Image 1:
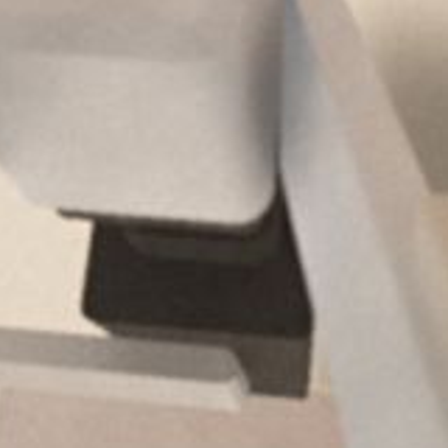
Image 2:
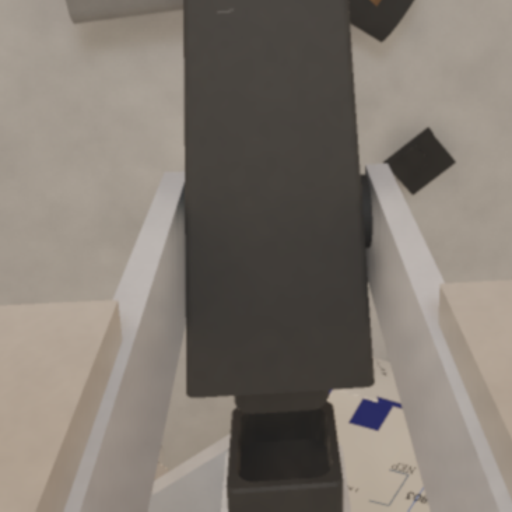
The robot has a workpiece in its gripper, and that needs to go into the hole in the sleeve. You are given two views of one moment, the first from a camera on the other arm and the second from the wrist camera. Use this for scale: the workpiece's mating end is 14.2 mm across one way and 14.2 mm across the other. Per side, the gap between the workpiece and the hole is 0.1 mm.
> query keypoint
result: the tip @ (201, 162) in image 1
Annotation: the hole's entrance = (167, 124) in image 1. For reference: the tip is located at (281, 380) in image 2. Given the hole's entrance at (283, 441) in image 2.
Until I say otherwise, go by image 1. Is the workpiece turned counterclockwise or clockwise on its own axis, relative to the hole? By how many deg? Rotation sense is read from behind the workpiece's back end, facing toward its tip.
0 degrees
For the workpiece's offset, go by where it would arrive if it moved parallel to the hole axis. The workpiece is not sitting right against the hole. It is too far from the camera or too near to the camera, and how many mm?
Too near to the camera, by 0.8 mm.
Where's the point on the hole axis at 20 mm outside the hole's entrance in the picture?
(194, 193)
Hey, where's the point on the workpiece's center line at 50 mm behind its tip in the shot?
(244, 289)
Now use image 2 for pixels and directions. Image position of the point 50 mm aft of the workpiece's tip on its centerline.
(269, 67)
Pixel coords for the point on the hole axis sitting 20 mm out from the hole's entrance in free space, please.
(279, 331)
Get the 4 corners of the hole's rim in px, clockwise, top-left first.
(239, 410), (325, 405), (333, 476), (235, 483)
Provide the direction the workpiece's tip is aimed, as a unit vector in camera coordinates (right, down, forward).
[0.02, 0.96, 0.26]
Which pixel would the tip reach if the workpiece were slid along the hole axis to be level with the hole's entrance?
(283, 432)
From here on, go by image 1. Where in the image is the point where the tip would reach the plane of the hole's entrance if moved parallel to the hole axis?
(188, 126)
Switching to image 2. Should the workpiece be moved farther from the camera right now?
No
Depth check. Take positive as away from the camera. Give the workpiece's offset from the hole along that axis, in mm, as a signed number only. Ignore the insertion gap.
+1.8
